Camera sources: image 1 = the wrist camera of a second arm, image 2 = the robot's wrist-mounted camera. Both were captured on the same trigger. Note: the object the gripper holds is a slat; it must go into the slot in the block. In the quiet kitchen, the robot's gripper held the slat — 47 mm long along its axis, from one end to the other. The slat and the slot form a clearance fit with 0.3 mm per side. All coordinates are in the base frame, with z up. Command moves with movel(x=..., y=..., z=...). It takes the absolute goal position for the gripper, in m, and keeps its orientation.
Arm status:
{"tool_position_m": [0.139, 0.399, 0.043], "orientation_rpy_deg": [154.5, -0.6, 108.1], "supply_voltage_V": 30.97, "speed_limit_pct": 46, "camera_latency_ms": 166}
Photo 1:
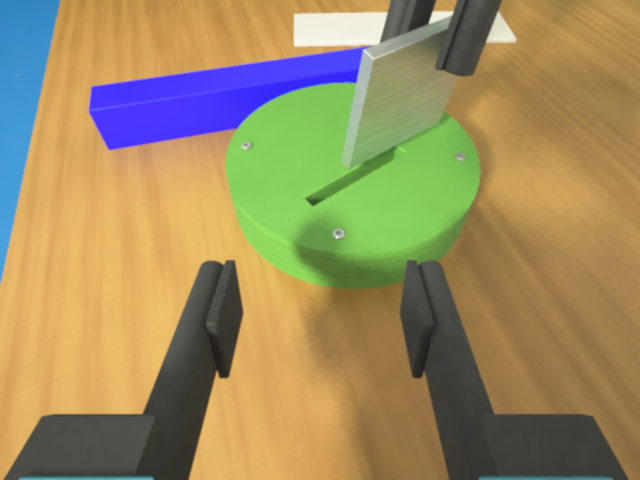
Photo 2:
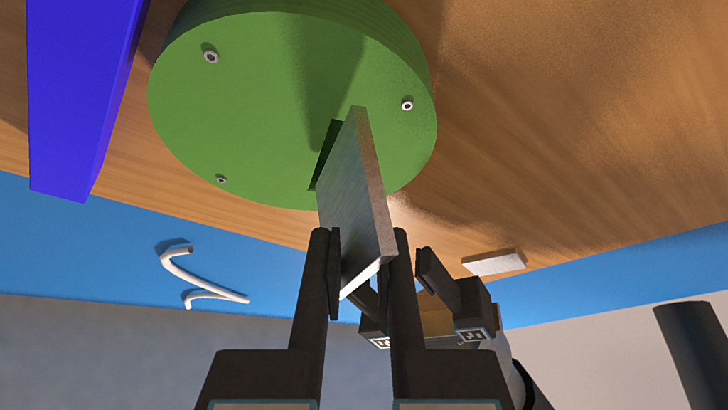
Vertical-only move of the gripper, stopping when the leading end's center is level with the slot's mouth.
movel(x=0.139, y=0.399, z=0.035)
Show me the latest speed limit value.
46%
